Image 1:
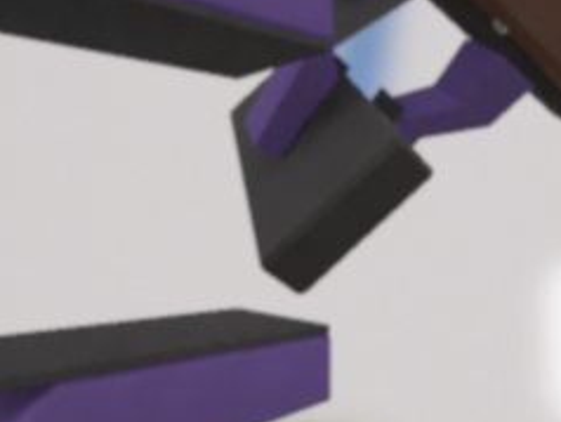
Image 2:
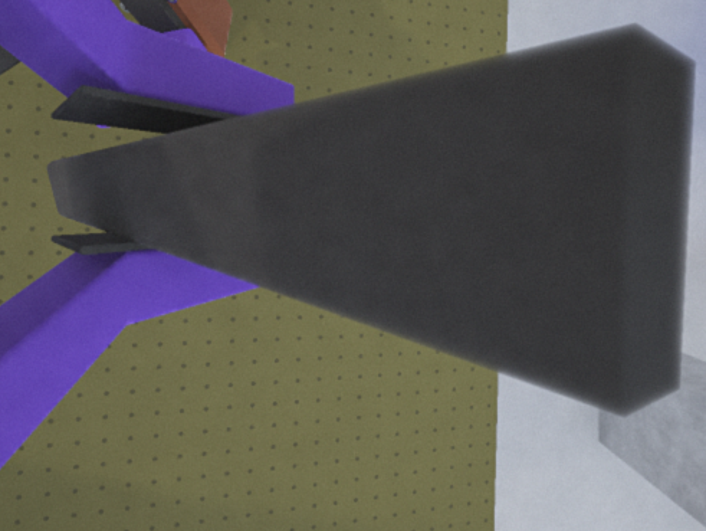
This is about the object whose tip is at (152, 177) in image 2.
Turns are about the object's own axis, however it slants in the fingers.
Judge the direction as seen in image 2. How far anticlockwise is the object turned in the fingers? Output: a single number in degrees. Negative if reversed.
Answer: 11
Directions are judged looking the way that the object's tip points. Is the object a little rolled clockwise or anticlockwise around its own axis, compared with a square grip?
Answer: Anticlockwise
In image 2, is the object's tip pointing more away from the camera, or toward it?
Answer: Away
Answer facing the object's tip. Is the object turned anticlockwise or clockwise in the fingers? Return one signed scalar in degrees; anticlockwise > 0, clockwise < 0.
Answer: -11
